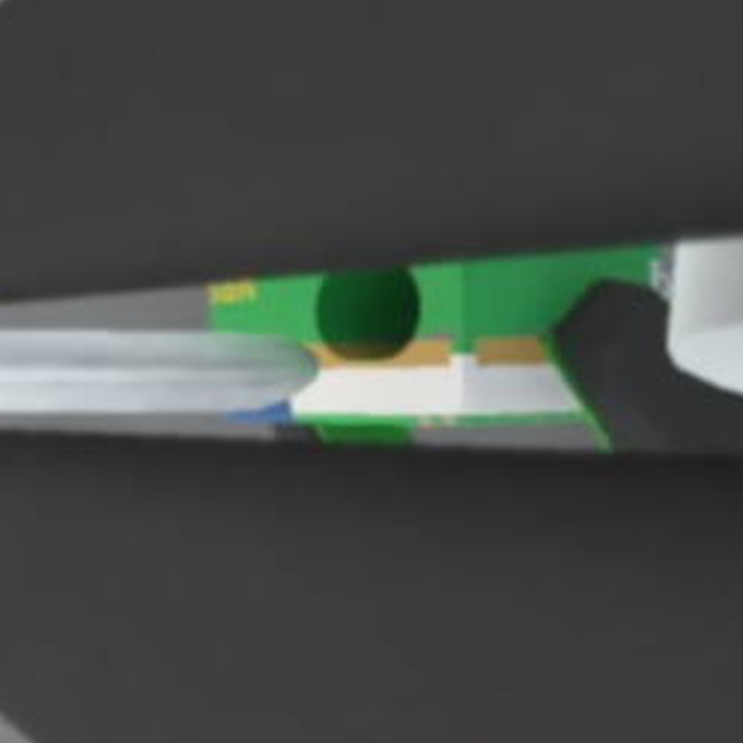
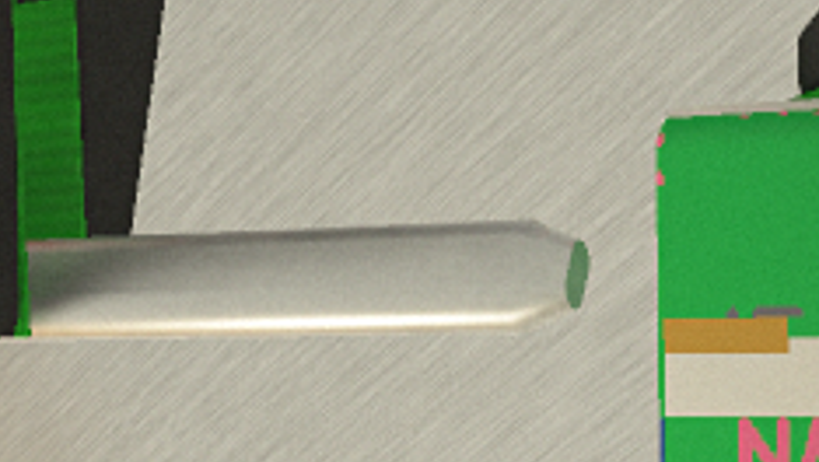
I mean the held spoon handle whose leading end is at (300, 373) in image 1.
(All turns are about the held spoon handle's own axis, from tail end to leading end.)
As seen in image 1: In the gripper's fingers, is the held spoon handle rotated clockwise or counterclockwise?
Counterclockwise

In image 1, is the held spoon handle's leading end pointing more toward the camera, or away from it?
Away

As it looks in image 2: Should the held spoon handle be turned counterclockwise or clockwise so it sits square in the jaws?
Counterclockwise
